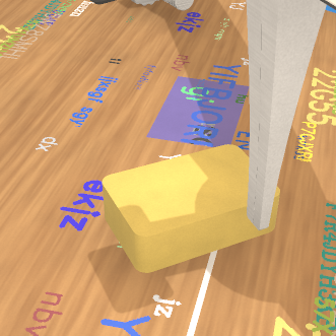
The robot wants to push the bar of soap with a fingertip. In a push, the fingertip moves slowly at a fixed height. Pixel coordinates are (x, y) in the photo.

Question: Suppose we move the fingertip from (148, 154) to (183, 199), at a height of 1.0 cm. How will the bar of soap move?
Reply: It slides along with almost no turn.
